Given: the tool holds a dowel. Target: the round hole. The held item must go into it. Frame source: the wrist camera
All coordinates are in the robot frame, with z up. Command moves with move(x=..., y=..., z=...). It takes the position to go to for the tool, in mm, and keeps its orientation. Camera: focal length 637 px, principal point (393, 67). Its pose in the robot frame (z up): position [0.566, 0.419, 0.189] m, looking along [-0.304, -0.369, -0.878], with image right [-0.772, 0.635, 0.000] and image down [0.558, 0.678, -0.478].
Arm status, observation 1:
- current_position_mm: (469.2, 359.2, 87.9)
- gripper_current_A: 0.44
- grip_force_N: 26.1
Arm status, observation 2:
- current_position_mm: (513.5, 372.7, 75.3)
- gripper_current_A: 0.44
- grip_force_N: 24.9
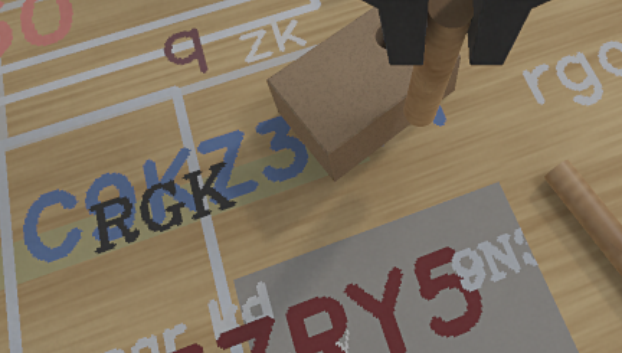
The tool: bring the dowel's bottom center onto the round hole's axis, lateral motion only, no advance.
move(x=503.2, y=347.1, z=75.3)

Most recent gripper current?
0.44 A
